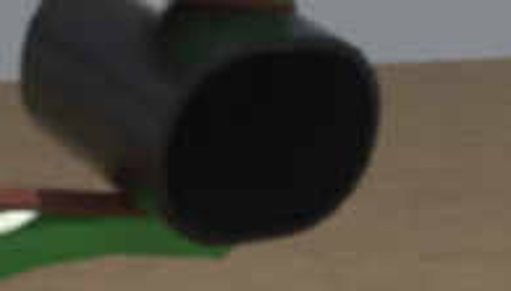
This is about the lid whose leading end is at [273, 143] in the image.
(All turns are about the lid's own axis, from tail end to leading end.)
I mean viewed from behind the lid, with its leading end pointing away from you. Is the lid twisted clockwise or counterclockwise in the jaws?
Clockwise

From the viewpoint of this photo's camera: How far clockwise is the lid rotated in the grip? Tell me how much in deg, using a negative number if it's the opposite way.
-5.7

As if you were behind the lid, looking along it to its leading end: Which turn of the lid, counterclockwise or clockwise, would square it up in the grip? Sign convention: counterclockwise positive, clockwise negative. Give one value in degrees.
+5.7

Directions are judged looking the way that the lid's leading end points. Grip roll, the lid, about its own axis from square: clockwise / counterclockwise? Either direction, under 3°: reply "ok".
Clockwise
